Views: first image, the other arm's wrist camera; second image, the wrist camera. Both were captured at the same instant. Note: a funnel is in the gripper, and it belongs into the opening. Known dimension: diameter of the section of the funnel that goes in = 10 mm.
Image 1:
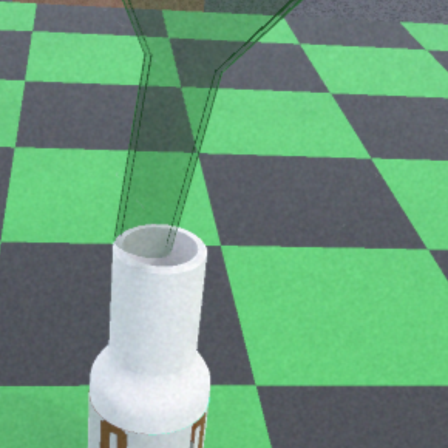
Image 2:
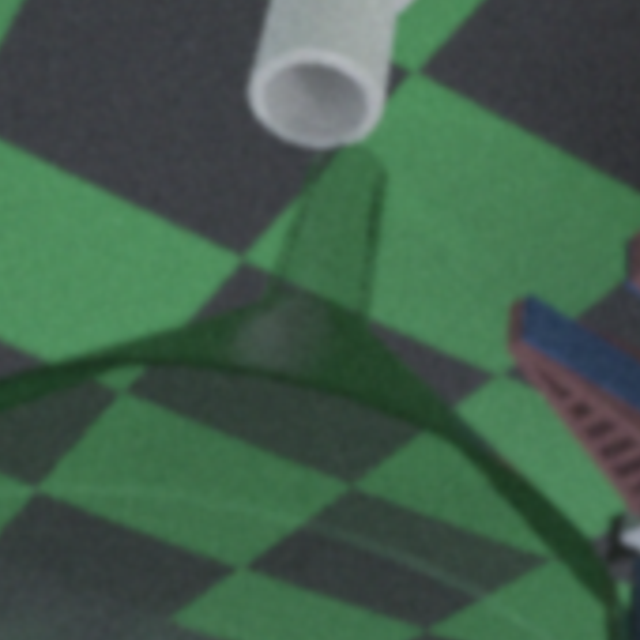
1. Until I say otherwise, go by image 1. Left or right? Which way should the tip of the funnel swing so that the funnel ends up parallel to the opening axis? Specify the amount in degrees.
right, 8 degrees
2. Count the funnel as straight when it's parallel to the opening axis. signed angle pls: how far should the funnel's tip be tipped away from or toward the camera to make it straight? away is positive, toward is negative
+9°
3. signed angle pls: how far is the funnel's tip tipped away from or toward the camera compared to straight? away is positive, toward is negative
-9°
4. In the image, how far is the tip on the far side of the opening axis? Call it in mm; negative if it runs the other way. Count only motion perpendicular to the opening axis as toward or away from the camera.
-6.8
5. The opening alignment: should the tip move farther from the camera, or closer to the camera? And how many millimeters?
farther, 6.8 mm
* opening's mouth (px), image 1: (160, 246)
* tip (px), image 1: (142, 245)
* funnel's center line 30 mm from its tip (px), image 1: (192, 23)
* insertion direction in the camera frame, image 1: [-0.08, 0.84, 0.54]
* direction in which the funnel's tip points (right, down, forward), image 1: [-0.22, 0.89, 0.40]
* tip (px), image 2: (349, 175)
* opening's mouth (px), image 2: (315, 102)
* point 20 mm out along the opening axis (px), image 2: (286, 252)
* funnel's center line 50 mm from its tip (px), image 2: (258, 554)
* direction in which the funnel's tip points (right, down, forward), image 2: [0.03, -0.53, 0.85]
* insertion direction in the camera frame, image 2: [0.02, -0.69, 0.72]
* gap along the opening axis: 4.0 mm
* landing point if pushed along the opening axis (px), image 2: (353, 147)
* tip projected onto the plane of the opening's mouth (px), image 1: (141, 270)
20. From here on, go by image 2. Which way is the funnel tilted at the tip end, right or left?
Right
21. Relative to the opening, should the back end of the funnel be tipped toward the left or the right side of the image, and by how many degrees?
Toward the right side, 3 degrees
